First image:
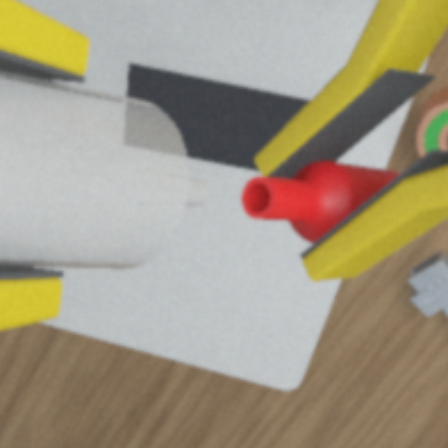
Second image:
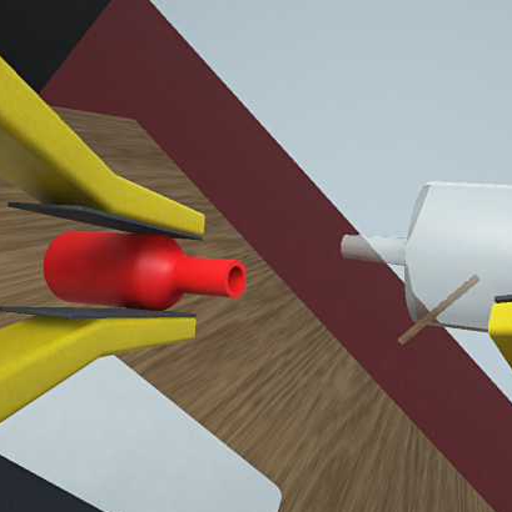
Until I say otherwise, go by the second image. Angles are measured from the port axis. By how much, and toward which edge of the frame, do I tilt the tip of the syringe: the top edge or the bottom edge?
2° toward the bottom edge
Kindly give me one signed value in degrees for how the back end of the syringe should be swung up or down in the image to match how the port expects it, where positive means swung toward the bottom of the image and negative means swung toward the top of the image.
-2°
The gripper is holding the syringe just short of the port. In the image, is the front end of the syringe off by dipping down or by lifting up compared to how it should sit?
up
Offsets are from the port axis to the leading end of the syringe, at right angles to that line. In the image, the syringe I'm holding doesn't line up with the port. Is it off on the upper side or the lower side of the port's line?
upper
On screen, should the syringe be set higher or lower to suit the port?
lower
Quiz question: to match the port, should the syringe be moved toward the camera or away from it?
Away from it
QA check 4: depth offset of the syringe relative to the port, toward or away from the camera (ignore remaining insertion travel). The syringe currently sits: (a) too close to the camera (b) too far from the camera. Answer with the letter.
a
